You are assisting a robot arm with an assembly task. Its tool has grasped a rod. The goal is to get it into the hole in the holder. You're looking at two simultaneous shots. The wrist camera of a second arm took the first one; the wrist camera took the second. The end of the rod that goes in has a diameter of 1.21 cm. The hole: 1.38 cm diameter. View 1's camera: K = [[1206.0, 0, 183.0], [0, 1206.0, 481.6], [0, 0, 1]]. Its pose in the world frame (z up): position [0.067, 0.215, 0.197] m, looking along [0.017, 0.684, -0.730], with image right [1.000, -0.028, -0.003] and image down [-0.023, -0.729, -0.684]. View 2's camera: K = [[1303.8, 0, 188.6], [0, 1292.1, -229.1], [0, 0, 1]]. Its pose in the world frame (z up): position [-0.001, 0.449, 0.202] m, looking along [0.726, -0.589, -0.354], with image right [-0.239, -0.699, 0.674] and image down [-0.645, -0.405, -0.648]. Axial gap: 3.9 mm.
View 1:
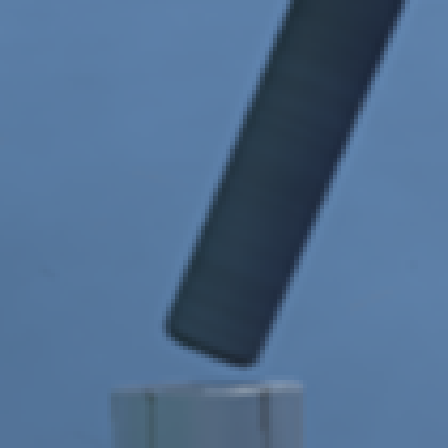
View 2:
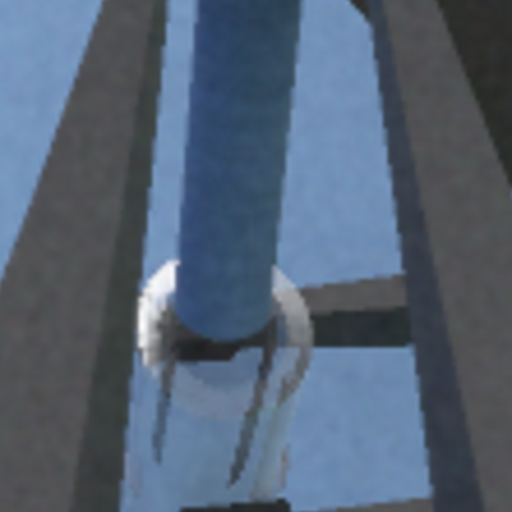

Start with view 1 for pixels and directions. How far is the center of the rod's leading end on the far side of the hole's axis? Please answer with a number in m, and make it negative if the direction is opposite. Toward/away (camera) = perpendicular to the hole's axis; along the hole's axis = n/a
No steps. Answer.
0.0006

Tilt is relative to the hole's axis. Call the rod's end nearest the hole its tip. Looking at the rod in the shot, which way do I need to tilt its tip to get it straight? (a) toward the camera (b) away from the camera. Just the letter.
a

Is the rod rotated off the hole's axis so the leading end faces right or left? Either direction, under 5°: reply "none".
left
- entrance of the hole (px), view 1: x=206, y=385
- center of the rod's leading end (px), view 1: x=207, y=352
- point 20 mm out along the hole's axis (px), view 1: x=203, y=213
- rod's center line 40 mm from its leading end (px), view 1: x=340, y=19
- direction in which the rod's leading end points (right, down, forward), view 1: [-0.37, 0.91, 0.20]
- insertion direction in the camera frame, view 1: [0.02, 0.99, 0.13]
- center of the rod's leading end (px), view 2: x=221, y=312
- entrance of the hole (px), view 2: x=223, y=327
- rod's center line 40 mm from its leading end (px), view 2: x=247, y=26
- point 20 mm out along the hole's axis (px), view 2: x=240, y=245
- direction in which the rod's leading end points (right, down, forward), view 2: [-0.07, 0.95, 0.29]
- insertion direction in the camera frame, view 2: [-0.08, 0.76, 0.65]
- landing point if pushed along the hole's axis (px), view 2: x=218, y=327
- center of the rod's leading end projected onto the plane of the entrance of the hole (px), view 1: x=208, y=385
